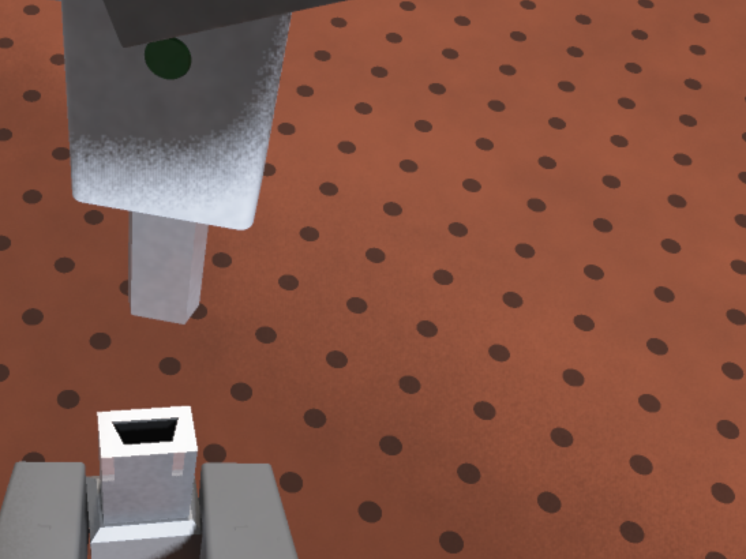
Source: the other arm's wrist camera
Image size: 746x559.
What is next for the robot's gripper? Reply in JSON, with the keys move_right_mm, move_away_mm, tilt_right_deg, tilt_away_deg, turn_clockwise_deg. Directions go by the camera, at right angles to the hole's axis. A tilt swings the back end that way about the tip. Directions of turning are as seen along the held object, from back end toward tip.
{"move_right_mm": -0.7, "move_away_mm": 5.1, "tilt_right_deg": 0, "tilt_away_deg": 3, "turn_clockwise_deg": -18}
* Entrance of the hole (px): [146, 431]
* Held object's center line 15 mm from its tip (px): [171, 140]
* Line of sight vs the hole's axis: 35 degrees
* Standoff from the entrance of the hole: 22.3 mm
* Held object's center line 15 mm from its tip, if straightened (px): [170, 132]
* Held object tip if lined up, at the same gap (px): [154, 260]
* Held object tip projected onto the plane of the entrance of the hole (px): [151, 476]
